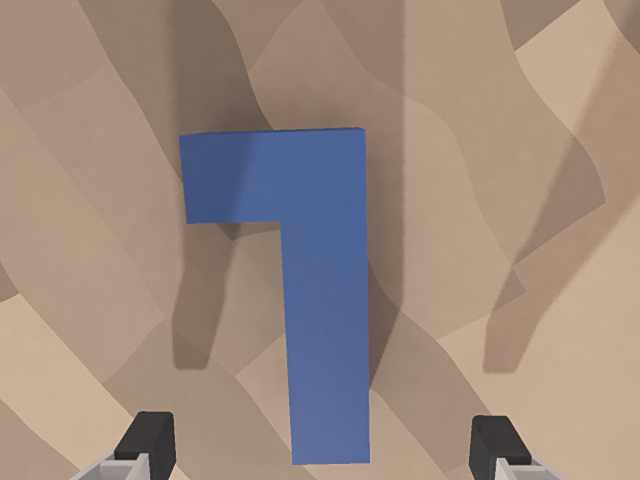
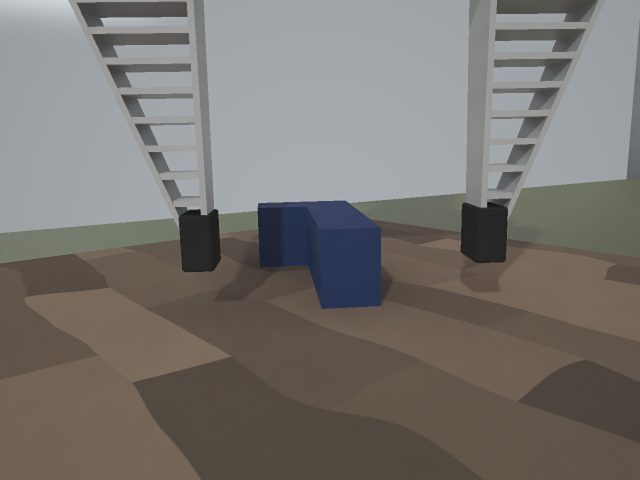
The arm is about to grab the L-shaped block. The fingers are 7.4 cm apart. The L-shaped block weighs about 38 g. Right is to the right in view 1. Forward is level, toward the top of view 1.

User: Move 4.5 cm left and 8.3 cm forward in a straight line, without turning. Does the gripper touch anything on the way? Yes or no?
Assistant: Yes
